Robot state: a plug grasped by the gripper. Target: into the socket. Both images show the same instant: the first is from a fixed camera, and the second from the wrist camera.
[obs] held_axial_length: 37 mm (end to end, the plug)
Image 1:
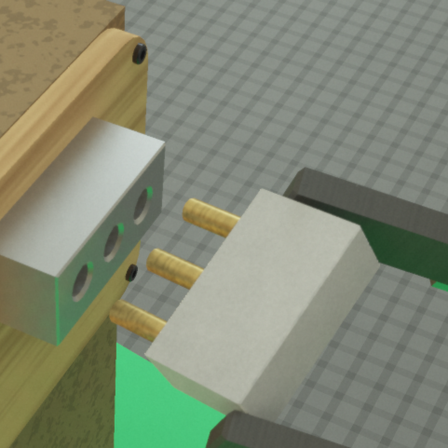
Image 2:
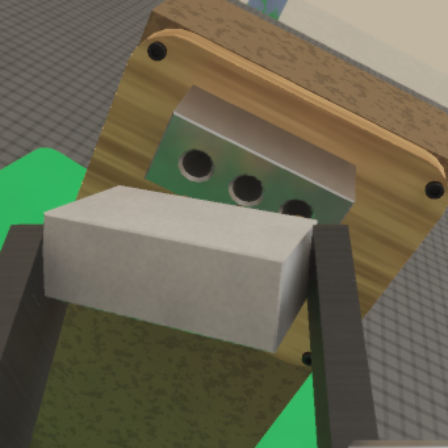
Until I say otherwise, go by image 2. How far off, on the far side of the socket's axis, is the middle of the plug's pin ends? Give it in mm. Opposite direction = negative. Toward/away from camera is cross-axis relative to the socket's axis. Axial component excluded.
1
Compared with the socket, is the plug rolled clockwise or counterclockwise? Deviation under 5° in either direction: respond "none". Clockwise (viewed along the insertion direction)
Counterclockwise
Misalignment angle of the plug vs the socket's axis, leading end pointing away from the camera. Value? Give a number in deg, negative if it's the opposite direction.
15.3
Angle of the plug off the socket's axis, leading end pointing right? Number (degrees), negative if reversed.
13.5
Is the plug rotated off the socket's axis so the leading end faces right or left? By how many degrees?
13.5° right
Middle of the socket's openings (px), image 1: (113, 242)
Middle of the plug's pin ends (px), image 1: (154, 260)
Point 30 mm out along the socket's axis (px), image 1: (258, 298)
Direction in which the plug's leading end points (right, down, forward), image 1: [-0.69, -0.37, 0.62]
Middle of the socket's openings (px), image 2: (246, 190)
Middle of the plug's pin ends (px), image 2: (239, 216)
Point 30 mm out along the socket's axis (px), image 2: (215, 281)
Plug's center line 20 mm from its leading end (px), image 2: (200, 244)
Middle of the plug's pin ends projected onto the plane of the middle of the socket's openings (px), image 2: (246, 194)
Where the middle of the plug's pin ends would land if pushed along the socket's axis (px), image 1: (114, 244)
